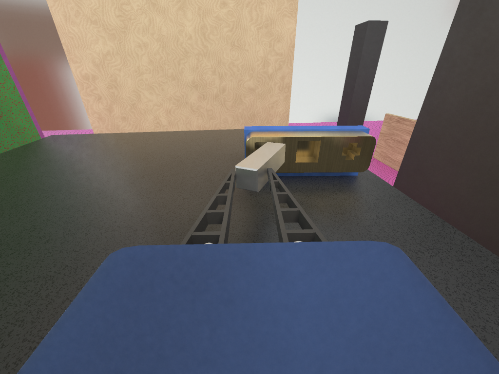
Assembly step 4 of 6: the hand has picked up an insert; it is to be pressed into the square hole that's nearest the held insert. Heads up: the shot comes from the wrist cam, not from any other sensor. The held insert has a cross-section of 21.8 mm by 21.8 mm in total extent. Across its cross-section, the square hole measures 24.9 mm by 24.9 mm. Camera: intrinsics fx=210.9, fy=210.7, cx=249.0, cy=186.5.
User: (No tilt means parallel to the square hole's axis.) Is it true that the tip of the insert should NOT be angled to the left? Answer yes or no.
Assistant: no

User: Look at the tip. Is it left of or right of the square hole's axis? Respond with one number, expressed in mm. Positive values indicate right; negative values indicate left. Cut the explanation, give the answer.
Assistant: 14
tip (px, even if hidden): (276, 151)
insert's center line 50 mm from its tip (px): (260, 166)
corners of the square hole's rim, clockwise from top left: (254, 142), (275, 142), (274, 161), (254, 161)
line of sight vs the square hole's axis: 19.5°

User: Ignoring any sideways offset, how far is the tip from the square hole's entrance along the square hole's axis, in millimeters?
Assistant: Unclear at this size: about 0 to 22 mm. A closer look would settle it.
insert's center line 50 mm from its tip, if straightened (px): (282, 168)
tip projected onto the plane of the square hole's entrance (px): (275, 148)
